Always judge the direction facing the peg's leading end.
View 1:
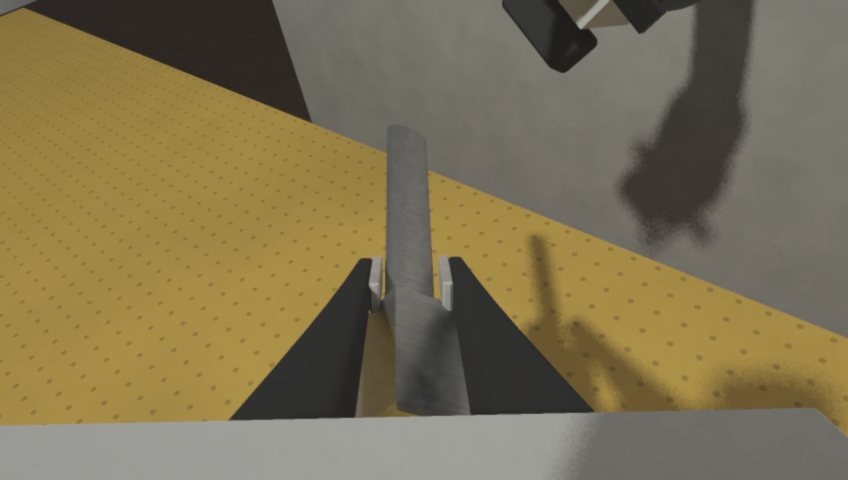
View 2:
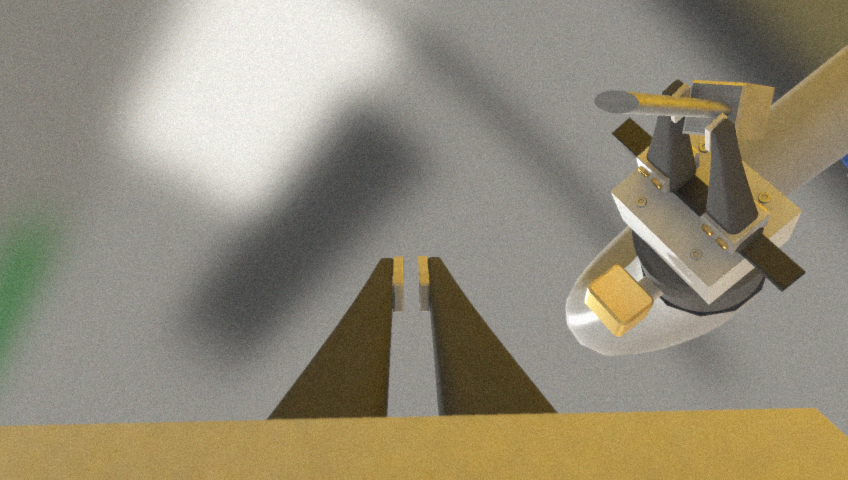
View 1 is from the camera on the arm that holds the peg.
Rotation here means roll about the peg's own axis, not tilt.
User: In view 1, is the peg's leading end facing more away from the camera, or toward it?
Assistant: away
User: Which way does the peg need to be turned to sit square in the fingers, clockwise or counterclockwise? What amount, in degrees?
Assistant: 32° clockwise
